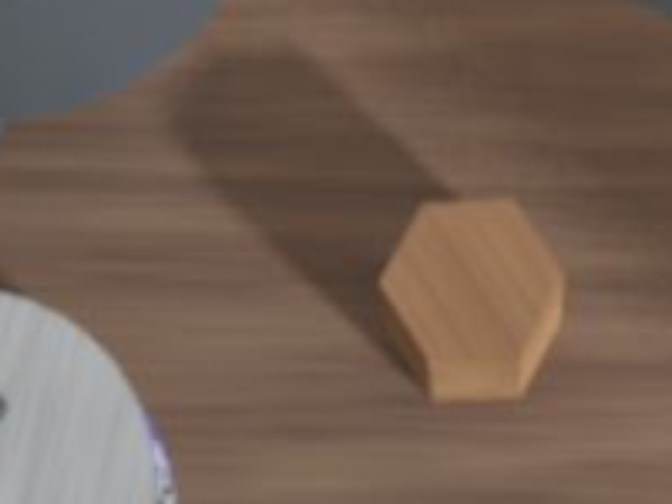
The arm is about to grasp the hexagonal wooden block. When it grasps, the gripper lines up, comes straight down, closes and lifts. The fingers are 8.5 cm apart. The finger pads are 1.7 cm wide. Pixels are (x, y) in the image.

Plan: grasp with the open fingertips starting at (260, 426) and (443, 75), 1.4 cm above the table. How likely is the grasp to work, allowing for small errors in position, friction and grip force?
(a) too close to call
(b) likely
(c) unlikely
c
